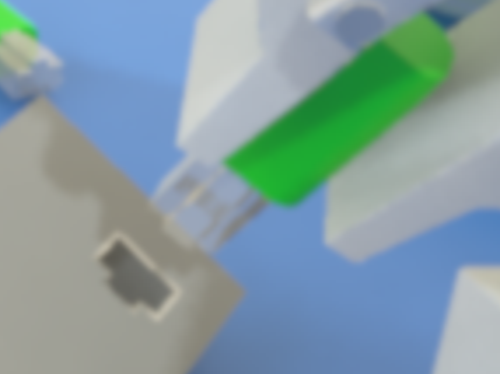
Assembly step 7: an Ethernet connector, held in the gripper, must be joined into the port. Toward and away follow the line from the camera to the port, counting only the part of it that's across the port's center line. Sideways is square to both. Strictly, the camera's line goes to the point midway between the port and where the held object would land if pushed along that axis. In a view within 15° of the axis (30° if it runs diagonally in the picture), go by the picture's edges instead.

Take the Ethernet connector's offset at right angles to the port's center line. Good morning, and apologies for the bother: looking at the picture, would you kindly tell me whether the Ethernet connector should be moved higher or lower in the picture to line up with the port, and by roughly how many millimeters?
Lower, by 1 mm
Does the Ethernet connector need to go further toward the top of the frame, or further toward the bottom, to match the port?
Further toward the bottom
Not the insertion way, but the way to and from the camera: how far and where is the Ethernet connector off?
5 mm too far from the camera
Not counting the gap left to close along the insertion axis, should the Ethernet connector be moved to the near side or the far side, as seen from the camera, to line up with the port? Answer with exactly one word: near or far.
near
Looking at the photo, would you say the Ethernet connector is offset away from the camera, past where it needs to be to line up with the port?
Yes
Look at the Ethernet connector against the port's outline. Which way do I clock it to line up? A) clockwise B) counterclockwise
A
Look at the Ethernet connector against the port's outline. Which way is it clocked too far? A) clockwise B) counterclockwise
B
